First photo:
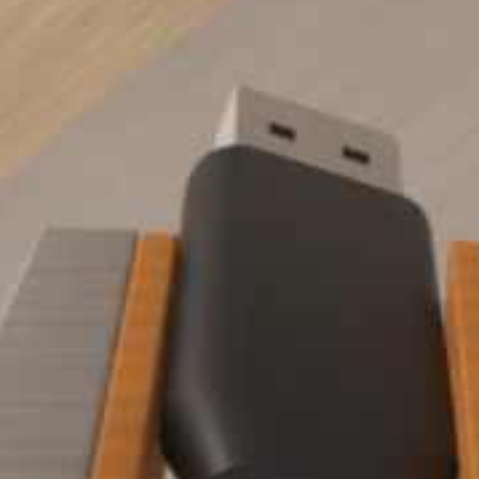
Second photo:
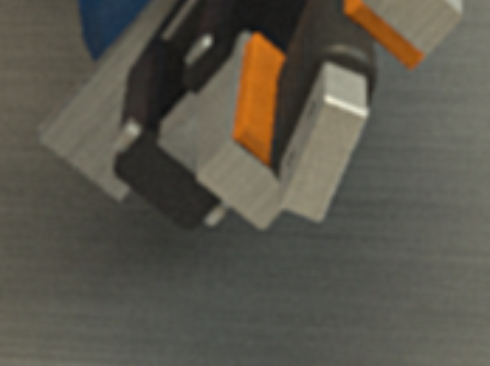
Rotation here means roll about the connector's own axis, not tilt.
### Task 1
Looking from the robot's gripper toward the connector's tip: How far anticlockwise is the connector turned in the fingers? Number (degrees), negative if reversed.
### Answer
-18.9
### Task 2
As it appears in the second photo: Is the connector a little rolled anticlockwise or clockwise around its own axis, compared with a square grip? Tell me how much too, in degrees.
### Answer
18.9° anticlockwise
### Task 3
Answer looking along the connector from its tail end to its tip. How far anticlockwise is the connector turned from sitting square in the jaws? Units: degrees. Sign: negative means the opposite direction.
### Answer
-18.9
